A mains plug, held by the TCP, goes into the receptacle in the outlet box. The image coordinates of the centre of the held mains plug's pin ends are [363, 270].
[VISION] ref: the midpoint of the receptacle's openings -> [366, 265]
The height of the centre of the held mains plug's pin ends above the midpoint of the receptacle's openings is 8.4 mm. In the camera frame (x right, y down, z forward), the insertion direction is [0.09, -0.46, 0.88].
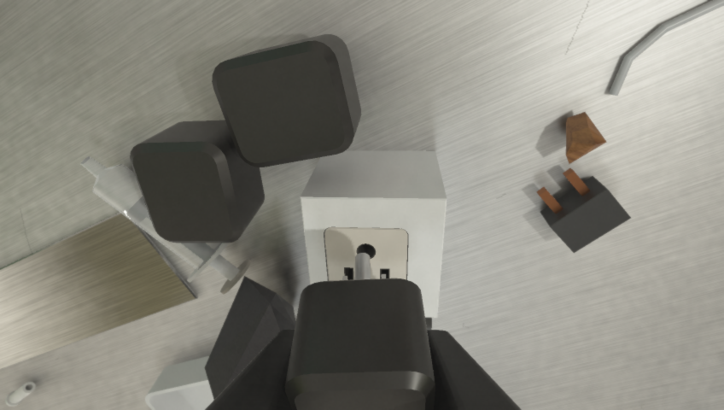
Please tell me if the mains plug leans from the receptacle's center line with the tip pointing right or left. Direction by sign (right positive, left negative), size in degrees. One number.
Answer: -5
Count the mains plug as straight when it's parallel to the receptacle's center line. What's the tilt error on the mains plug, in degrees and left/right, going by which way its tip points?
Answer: 5° left
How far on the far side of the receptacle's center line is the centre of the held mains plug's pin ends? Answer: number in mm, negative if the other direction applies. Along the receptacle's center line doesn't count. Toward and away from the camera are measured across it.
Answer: -4.4
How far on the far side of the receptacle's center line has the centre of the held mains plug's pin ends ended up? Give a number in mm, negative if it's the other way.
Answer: -4.4
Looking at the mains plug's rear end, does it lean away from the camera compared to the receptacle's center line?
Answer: Yes
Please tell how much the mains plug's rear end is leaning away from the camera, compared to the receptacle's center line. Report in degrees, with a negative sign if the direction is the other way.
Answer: 9
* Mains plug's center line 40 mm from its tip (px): [363, 391]
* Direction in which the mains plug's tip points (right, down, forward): [0.01, -0.60, 0.80]
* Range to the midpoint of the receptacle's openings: 13.7 cm
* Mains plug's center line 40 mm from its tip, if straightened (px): [349, 374]
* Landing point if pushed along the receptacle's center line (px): [365, 255]
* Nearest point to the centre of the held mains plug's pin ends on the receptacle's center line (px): [364, 280]
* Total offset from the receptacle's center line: 4.4 mm
